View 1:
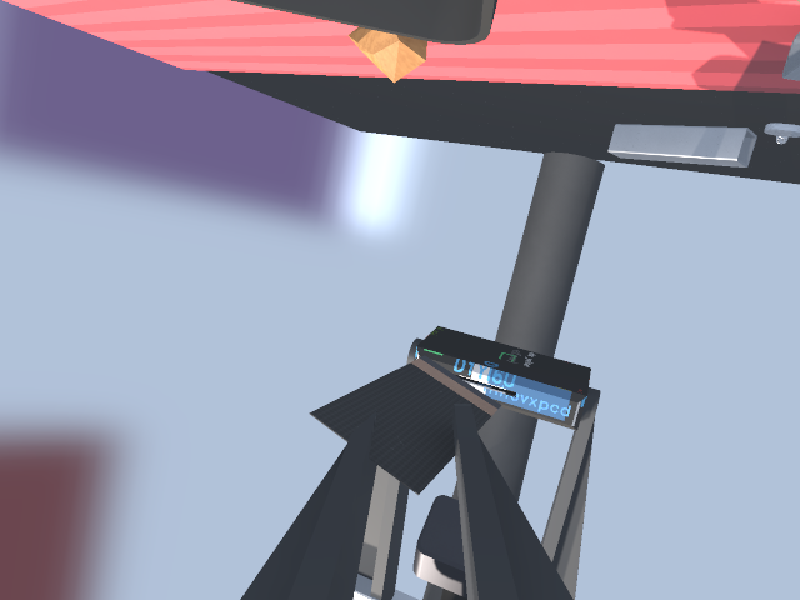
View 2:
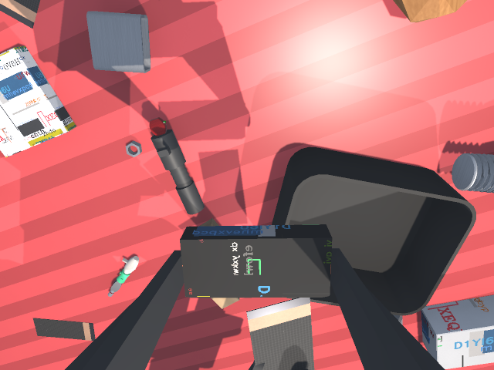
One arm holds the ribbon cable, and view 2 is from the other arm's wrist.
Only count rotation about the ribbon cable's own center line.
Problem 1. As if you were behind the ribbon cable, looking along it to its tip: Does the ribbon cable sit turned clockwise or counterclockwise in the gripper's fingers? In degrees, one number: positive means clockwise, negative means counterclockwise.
28.6

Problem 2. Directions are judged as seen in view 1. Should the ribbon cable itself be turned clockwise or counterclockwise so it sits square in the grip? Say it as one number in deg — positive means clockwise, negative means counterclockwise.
-28.6

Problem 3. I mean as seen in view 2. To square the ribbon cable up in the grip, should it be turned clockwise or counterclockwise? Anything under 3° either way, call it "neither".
Clockwise

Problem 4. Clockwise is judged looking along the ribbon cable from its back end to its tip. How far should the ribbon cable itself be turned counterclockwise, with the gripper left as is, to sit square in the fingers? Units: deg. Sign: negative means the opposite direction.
28.6
